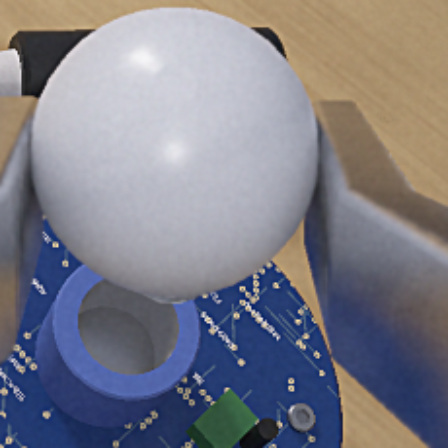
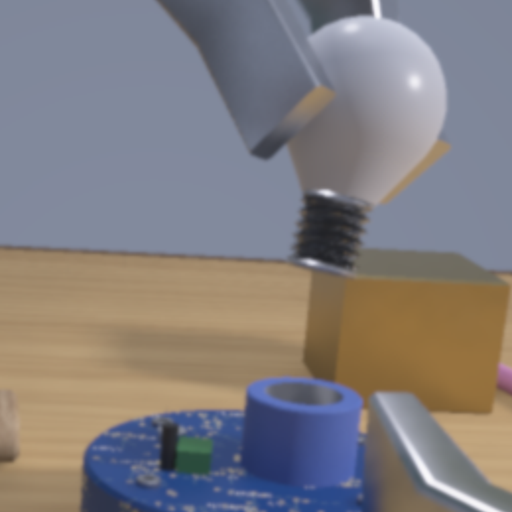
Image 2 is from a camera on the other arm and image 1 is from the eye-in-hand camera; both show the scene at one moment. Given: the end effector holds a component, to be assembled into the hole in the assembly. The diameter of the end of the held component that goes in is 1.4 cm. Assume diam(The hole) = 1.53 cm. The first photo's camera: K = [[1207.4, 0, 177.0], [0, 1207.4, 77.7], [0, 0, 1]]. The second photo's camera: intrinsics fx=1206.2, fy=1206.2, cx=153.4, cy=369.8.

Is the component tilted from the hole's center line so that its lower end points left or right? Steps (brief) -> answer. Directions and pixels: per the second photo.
Lower end at [320, 271]
30 mm back along its center line: [358, 113]
If it were straight, that would be at [337, 108]
The difference has a component of 22.1 px right
At about 5.51 px/mm, that's 22.1 / 5.51 = 4.0 mm
Its upper end leans asin(4.0 / 30) = 8° that way, so its lower end points left
Final answer: Left

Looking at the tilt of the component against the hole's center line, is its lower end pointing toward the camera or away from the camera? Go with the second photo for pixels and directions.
Toward
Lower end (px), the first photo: [173, 254]
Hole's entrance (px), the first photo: [128, 323]
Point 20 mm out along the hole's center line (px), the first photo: [164, 273]
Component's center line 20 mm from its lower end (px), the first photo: [174, 194]
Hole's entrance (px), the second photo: [304, 393]
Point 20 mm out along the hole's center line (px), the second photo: [314, 292]
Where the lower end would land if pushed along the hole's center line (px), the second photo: [307, 394]
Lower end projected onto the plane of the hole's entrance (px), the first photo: [129, 317]
